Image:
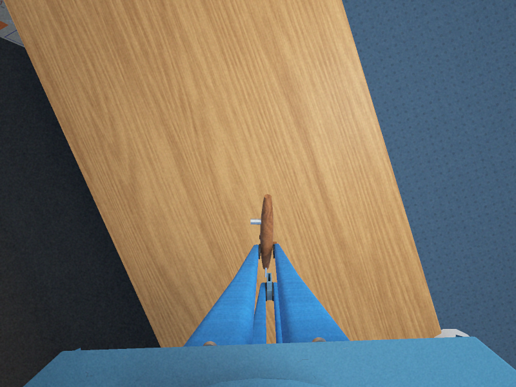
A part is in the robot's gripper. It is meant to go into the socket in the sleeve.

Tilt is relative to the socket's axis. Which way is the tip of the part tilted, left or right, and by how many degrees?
Left, 2.2 degrees
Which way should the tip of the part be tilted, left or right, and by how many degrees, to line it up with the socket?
Right, 2.2 degrees
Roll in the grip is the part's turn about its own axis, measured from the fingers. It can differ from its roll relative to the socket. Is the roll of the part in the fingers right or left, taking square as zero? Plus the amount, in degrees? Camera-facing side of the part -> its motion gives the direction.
Hard to tell from this view: probably between 12.0° left and 20.0° right. A closer look or another angle would help.
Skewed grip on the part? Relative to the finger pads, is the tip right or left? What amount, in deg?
left, 4.2°
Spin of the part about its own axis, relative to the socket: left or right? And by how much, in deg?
Hard to tell from this view: probably between 11.0° left and 21.0° right. I'd look again from closer, or from another side.
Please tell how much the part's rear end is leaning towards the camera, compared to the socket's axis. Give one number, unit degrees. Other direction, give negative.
0.0
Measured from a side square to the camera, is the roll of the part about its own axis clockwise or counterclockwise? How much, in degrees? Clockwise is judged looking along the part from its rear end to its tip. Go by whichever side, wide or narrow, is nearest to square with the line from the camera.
Hard to tell from this view: probably between 14.0° clockwise and 18.0° counterclockwise. A closer look or another angle would help.
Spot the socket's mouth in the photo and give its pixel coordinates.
(269, 277)
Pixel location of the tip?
(265, 273)
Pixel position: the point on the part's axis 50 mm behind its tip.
(266, 227)
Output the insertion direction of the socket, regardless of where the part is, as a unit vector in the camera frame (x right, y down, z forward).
[0.03, 0.90, 0.43]
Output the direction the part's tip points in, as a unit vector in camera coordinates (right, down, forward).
[-0.01, 0.90, 0.43]
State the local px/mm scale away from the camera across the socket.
0.8
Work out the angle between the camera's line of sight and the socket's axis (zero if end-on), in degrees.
44.9°
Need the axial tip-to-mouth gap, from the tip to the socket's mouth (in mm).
4.1 mm
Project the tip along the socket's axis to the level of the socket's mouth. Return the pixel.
(265, 277)
